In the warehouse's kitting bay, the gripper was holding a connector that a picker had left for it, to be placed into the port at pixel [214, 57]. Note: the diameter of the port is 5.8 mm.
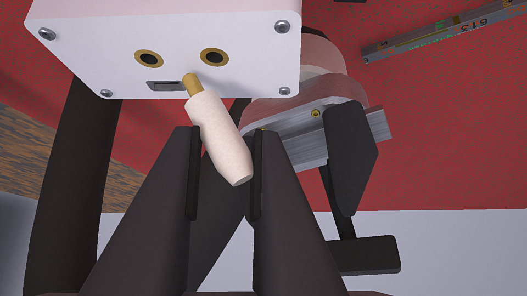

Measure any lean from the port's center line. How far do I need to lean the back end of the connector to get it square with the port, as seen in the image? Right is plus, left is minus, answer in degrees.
-31°
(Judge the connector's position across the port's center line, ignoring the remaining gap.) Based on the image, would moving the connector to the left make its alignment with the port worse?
Yes
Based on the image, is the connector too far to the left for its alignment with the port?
Yes
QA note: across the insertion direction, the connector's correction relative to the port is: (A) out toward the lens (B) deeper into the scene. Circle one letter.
A
